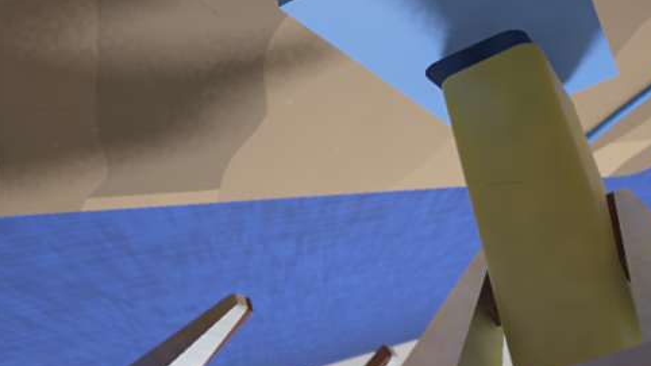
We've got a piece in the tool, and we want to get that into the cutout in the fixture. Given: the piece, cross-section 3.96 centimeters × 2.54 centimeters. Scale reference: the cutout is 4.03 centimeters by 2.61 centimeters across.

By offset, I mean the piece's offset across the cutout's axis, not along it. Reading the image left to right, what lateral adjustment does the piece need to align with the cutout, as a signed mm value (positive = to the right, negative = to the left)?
-2.3 mm
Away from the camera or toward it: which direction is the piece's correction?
Toward the camera.
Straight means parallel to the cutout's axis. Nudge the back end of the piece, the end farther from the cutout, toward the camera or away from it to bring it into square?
Away from it
